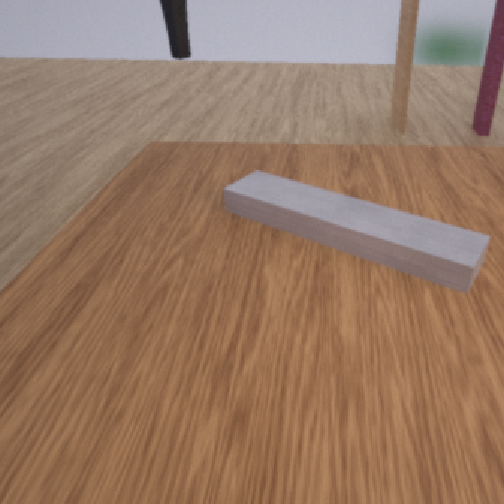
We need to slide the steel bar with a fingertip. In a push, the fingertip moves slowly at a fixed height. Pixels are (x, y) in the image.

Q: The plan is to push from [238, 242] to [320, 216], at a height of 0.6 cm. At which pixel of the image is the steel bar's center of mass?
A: [345, 222]

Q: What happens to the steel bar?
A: It slides, and turns clockwise by about 15° (seen from above).
